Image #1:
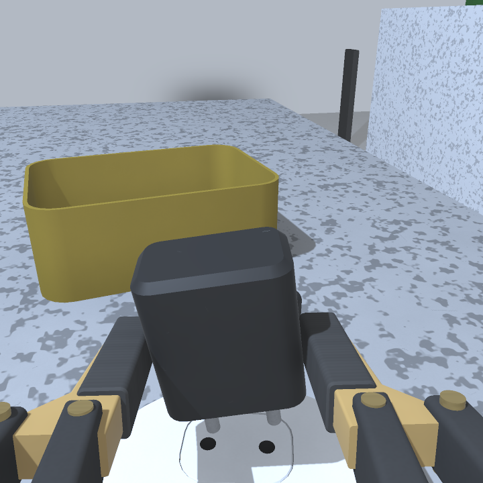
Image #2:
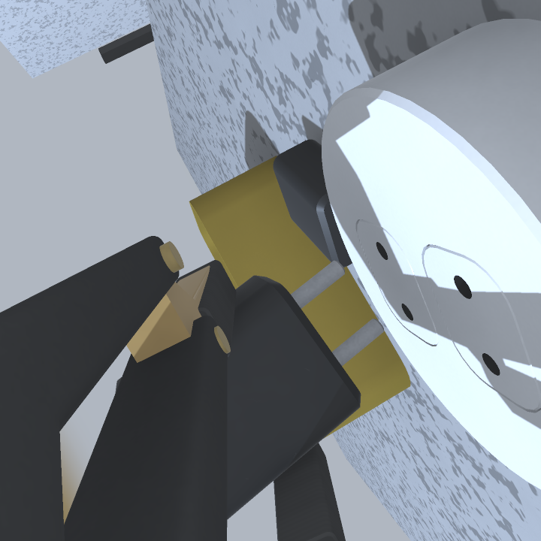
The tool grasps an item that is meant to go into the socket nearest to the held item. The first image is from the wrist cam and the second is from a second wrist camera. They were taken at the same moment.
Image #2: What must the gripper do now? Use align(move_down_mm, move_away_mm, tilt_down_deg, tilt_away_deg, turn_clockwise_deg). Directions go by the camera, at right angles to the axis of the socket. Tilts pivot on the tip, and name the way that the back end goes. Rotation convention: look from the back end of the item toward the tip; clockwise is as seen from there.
align(1.4, 2.1, -9, 1, 6)

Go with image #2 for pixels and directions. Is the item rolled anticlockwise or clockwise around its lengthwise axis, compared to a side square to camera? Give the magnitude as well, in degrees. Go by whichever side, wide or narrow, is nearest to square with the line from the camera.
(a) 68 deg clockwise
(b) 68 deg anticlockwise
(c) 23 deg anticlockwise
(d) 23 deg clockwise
d
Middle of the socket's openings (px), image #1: [237, 445]
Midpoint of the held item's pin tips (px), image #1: [244, 424]
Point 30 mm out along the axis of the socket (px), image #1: [237, 371]
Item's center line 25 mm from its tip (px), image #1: [232, 365]
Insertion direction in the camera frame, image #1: [0.00, 0.91, 0.42]
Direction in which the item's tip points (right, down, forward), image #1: [0.14, 0.87, 0.48]
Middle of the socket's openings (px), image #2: [394, 282]
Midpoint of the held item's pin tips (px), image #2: [360, 295]
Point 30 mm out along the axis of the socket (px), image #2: [295, 339]
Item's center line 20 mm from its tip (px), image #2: [299, 344]
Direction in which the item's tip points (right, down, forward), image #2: [0.78, -0.60, 0.15]
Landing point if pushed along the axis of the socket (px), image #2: [394, 276]
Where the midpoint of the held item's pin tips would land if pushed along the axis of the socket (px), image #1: [243, 448]

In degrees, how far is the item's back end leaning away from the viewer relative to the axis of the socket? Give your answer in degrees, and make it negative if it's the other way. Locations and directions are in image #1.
-4

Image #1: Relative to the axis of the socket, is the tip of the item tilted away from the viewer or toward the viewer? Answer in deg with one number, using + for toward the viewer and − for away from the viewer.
-4
